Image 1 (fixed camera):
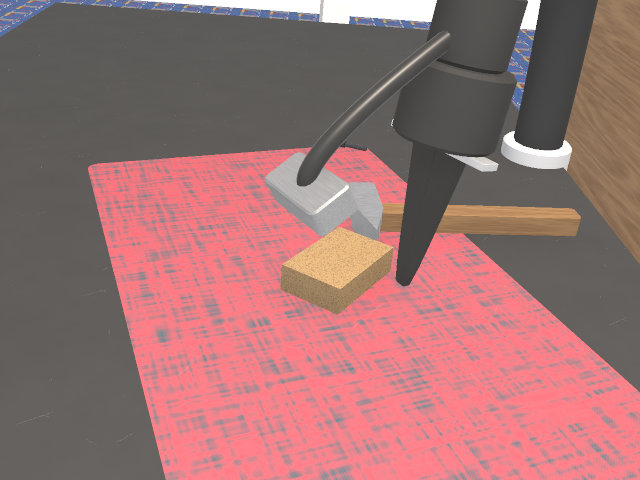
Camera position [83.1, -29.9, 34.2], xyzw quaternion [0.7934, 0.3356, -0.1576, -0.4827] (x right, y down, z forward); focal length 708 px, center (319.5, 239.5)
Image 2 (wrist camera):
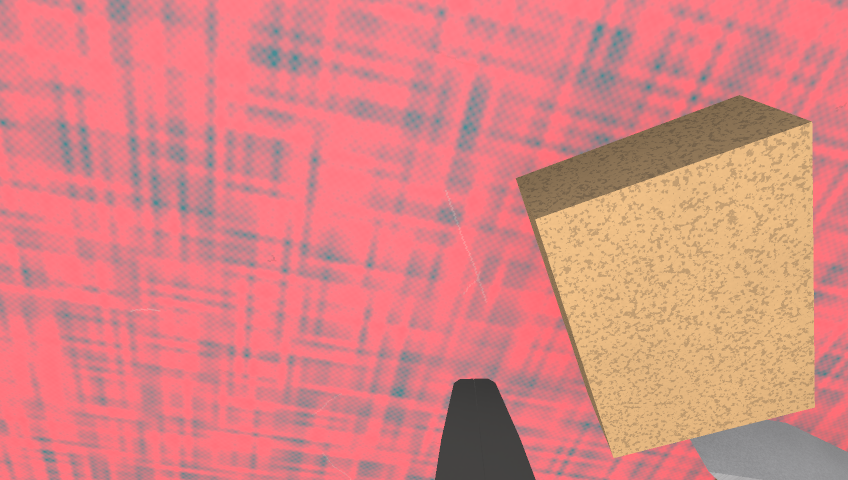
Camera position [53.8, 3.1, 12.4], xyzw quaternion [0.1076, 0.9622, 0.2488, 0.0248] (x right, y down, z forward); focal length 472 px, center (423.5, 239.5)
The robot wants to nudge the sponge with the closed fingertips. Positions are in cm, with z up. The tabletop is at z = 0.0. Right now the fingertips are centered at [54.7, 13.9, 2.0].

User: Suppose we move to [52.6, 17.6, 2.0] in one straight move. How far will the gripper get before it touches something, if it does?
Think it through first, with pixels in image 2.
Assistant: Path of the gripper's tip: [473, 382] to [553, 451]
Height above the table: 2.0 cm to 2.0 cm
Nothing is in the way.
Answer: All the way

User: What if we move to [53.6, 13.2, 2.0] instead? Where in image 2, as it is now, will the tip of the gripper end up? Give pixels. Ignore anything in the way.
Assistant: [505, 360]
